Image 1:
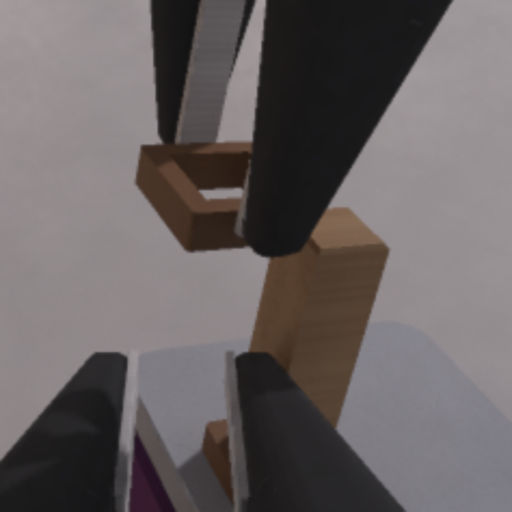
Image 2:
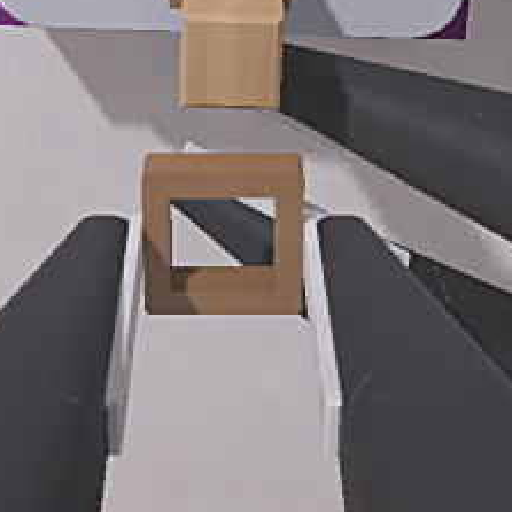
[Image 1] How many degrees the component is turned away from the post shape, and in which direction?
2° counterclockwise
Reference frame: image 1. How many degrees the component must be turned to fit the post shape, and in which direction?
2° clockwise
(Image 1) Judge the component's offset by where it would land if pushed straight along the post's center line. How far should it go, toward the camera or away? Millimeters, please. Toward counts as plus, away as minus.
-10.0 mm
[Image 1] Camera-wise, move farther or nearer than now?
Farther
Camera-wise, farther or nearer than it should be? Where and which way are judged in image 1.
Nearer
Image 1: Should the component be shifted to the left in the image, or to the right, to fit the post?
It should be shifted to the right.
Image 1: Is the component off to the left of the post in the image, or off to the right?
It's off to the left.
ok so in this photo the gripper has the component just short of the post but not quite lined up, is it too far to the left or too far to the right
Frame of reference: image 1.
too far to the left
